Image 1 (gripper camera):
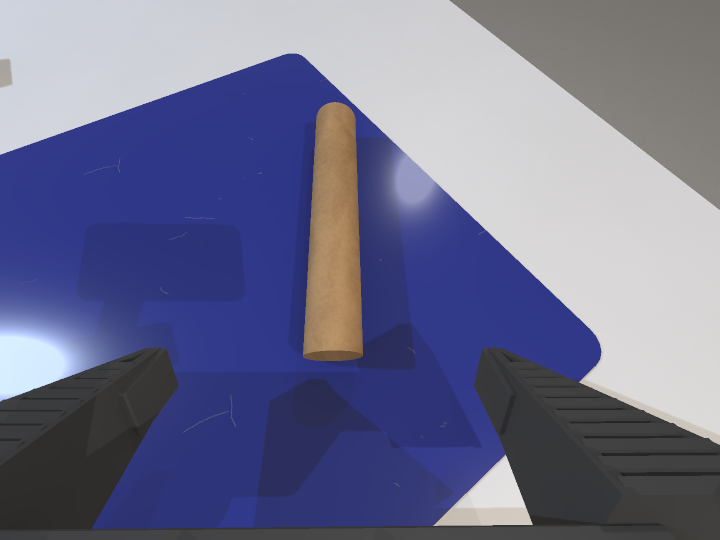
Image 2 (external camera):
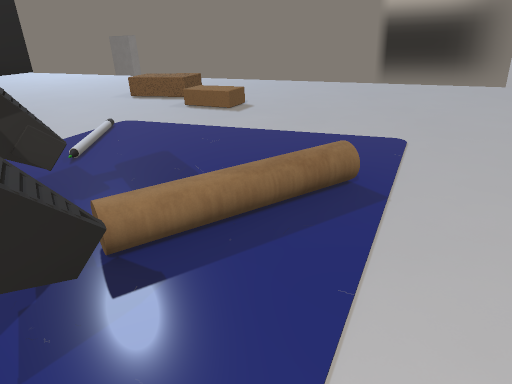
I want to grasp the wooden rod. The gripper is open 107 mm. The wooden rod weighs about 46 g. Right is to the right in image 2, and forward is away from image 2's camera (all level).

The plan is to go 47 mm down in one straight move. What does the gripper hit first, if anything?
The table
